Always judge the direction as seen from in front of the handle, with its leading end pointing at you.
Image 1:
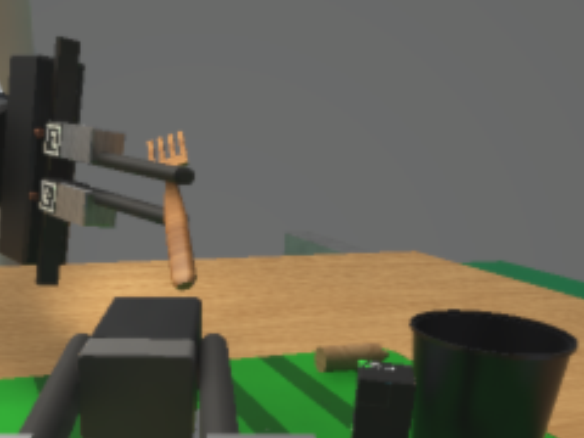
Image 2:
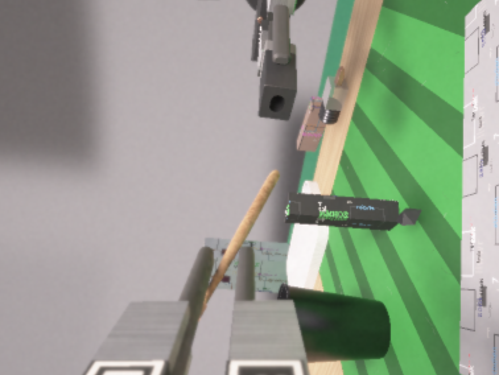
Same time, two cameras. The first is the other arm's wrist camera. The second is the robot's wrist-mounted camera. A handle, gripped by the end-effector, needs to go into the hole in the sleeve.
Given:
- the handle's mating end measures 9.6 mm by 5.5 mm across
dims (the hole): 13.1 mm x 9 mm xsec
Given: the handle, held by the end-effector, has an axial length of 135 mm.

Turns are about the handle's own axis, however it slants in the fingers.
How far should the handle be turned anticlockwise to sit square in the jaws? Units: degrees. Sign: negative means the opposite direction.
-27
